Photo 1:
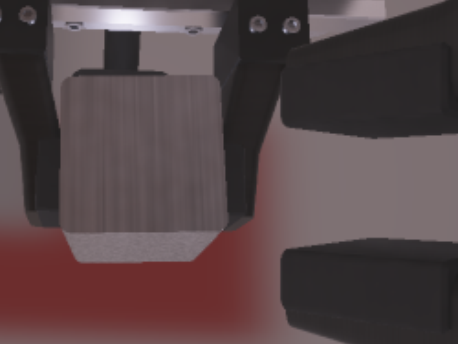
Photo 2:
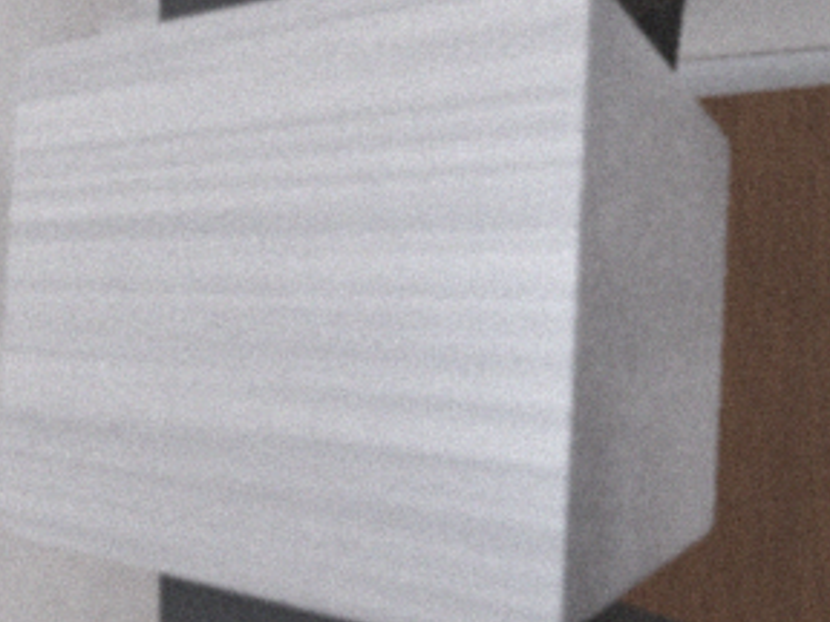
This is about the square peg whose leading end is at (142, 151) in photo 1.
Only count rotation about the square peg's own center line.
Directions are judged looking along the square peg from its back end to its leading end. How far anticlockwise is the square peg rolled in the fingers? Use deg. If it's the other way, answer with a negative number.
-2
